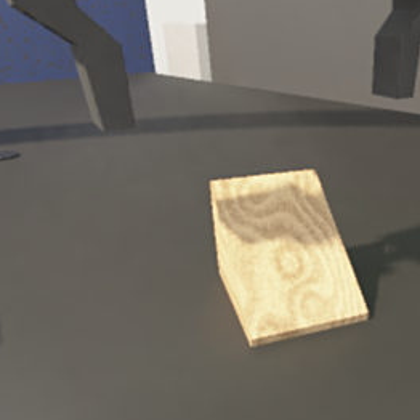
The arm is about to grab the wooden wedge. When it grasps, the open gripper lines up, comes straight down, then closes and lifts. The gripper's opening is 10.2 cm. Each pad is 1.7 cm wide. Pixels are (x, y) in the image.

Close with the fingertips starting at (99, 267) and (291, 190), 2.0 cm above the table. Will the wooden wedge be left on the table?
Yes.
